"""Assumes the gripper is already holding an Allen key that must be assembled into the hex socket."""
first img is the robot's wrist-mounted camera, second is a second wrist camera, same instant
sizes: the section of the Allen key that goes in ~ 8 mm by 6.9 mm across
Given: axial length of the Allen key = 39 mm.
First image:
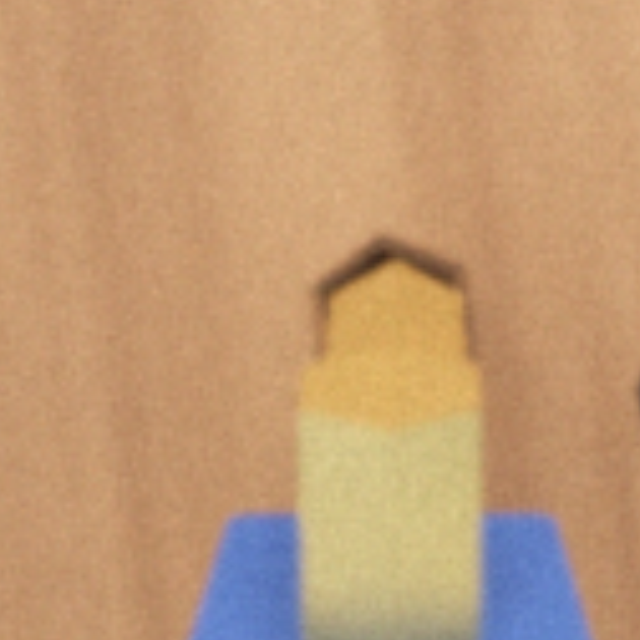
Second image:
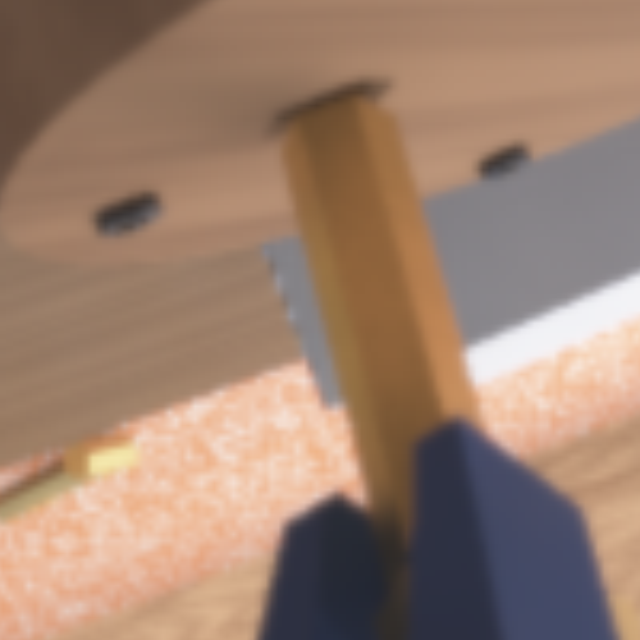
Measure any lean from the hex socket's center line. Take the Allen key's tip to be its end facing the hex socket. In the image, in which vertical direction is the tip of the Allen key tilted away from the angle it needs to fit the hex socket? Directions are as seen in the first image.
Up

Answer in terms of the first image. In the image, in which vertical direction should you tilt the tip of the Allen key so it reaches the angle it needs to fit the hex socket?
Down

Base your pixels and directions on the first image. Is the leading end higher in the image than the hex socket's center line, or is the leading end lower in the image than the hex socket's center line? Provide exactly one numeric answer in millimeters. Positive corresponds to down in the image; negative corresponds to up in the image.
0

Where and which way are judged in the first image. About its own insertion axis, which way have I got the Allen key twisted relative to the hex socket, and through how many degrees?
Clockwise, through 7 degrees.

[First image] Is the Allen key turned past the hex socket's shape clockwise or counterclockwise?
clockwise

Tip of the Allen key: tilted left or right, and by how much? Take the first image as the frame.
Right by 6°

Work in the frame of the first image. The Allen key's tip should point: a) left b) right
a
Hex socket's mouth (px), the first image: (393, 325)
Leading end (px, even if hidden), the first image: (396, 327)
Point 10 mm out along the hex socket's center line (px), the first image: (413, 334)
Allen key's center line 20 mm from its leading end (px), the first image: (393, 499)
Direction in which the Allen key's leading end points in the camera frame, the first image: [0.00, -0.23, 0.97]
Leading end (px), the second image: (335, 126)
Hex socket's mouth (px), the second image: (329, 108)
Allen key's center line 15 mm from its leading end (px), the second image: (388, 322)
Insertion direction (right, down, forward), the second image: [-0.37, -0.89, 0.27]
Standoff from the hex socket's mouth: 1 mm
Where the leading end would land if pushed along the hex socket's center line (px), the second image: (328, 108)
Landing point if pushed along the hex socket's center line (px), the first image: (393, 326)
